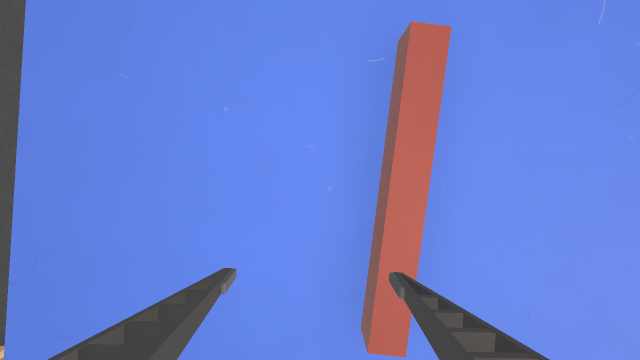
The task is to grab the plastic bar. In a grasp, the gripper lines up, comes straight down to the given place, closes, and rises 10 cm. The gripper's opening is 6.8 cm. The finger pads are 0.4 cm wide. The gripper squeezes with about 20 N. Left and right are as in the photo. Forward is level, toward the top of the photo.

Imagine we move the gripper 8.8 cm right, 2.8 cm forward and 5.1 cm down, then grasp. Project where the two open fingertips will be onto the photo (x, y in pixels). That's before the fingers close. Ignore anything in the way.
(400, 197) and (509, 200)

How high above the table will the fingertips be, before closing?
1.5 cm

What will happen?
A finger hits the plastic bar on the way in.

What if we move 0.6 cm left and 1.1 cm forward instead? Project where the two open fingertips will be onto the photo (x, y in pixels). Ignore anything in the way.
(222, 247) and (375, 251)

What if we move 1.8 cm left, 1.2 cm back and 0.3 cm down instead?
(198, 296) and (346, 299)

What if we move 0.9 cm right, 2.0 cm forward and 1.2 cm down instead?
(261, 222) and (401, 226)

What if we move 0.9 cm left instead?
(216, 273) and (369, 276)

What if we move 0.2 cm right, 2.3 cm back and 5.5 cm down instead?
(263, 277) and (369, 279)

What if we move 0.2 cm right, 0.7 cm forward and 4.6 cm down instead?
(260, 233) and (373, 236)

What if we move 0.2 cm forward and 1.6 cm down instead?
(245, 257) and (380, 260)
